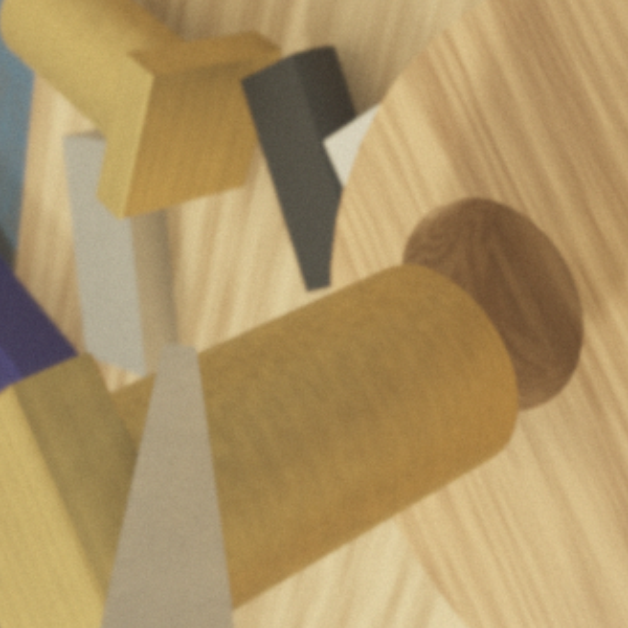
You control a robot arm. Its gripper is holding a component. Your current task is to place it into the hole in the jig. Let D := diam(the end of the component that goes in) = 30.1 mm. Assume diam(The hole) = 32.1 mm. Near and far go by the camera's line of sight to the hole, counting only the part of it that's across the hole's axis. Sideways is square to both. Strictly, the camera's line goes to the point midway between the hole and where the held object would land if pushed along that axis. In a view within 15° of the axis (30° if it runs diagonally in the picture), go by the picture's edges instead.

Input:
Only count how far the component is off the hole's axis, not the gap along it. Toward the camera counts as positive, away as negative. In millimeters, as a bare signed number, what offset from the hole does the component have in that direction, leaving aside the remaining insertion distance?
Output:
-4.0

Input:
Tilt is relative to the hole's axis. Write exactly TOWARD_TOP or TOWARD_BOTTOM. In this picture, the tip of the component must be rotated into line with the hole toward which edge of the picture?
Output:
TOWARD_BOTTOM

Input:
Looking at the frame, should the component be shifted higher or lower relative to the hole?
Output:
Higher

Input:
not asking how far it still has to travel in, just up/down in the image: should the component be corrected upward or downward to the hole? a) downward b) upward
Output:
b

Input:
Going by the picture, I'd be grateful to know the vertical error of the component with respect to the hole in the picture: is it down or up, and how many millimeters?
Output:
Down, 4.9 mm

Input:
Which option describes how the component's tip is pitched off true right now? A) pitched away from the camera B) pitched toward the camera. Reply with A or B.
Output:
B

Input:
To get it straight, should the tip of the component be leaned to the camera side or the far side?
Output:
Lean it 6° to the far side.
